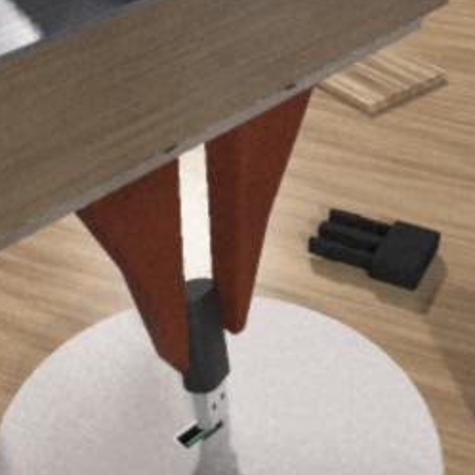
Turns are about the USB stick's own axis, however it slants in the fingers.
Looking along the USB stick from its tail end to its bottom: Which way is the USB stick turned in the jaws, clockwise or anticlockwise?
Anticlockwise
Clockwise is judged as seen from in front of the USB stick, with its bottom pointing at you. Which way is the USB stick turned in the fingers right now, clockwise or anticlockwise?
Clockwise
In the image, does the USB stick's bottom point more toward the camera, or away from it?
Away
